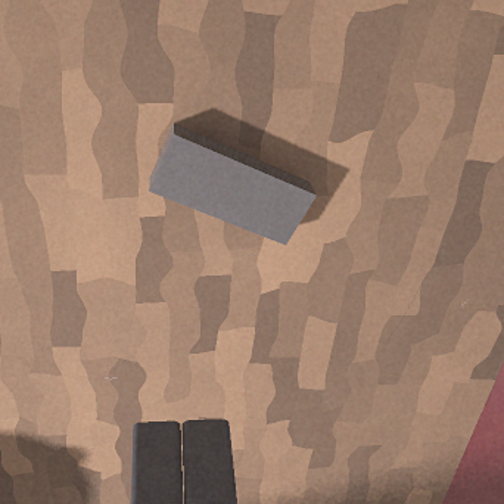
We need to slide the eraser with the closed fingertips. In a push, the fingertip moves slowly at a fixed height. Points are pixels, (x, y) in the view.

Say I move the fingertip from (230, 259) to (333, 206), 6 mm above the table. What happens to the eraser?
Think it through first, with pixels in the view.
In the view, it goes mostly right.
The center of mass is at (231, 186).
The push's line passes below the center of mass.
Pushing right, below the center of mass, turns it counterclockwise.
Answer: It slides, and turns counterclockwise by about 35° (seen from above).
